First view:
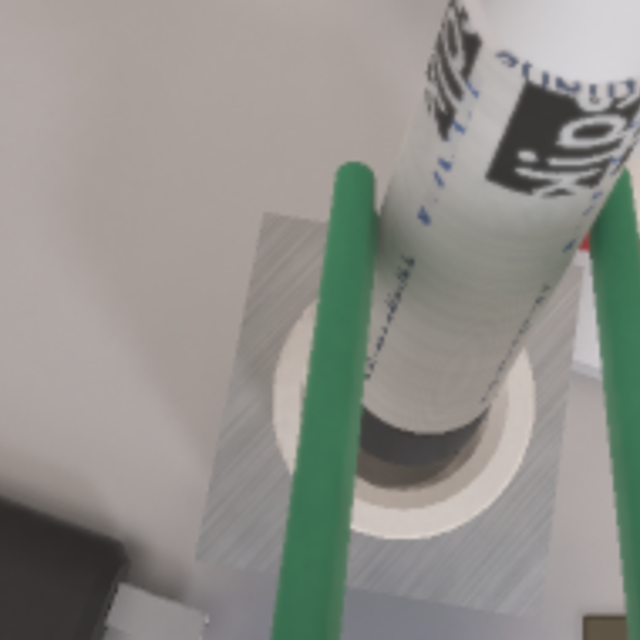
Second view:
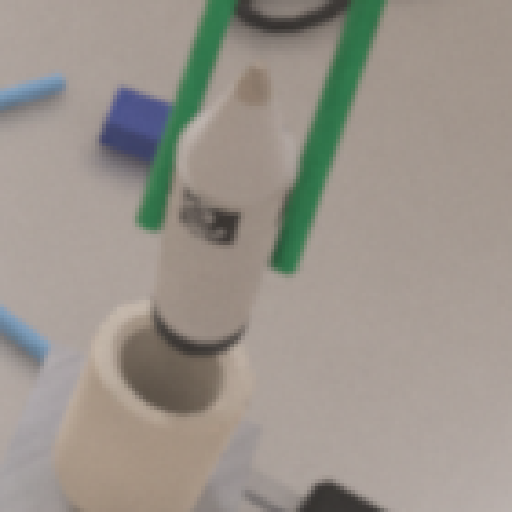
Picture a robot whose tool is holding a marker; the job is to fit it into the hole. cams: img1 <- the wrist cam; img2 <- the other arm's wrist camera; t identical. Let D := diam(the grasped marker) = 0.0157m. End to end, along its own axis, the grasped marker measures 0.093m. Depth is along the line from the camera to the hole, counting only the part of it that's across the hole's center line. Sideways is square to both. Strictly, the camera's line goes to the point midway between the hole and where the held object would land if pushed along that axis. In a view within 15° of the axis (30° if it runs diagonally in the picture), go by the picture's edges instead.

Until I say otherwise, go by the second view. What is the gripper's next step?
Tilt the marker's upper end 4° to the right and 21° further from the camera, pivoting on its bottom. Then slide it straight in.
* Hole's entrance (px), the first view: (404, 397)
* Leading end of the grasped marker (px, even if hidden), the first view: (406, 388)
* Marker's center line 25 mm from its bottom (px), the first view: (457, 272)
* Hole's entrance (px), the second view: (174, 363)
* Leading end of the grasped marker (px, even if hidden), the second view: (198, 314)
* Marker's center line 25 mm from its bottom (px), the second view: (211, 262)
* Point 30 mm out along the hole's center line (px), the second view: (222, 258)
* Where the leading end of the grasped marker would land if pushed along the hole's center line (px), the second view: (175, 365)
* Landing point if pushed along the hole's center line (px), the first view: (402, 394)
